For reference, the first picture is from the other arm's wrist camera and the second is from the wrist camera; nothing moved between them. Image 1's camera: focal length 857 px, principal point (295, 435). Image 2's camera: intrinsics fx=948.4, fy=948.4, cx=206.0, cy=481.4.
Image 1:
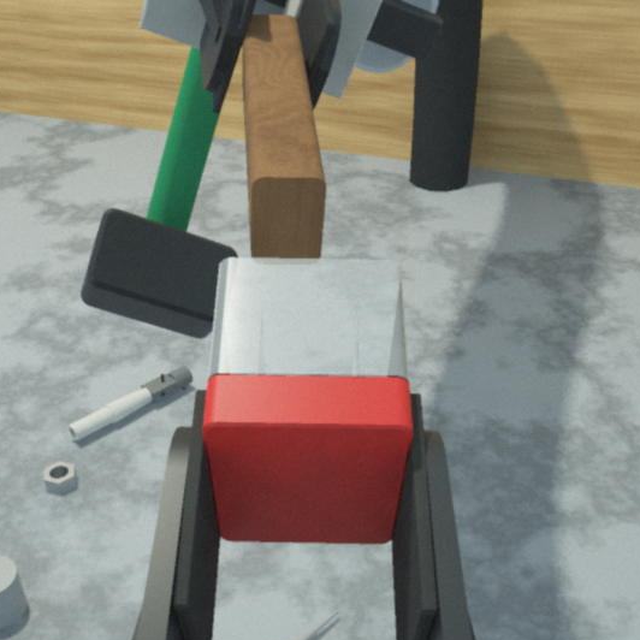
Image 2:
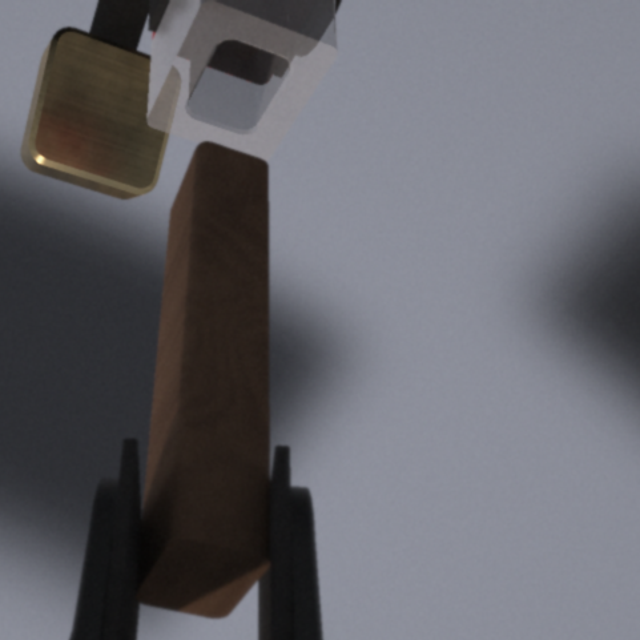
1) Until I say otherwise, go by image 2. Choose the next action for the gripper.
Swing the gripped piece's tail end 11° away from the camera, pivoting on its tip. Roll it 3° clockwise, as seen from its tail end. Move the gripped piece 3 mm right and 3 mm away from the camera. Then guide it straight in.
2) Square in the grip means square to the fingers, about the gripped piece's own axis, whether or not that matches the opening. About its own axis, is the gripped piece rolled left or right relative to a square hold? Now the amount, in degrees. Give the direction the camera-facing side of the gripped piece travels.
Right, 18°
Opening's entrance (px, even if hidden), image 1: (309, 331)
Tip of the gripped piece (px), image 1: (287, 222)
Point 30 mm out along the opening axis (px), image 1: (311, 180)
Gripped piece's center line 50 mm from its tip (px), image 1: (272, 79)
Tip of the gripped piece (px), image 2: (218, 191)
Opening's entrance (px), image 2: (238, 89)
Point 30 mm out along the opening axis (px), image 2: (236, 247)
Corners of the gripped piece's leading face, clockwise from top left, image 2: (199, 137), (273, 162), (235, 239), (166, 218)
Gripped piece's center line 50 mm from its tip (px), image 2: (204, 481)
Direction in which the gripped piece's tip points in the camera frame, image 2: [0.04, -0.81, 0.58]
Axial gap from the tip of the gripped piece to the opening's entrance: 22 mm
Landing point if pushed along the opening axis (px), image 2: (220, 75)
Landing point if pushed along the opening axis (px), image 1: (283, 338)
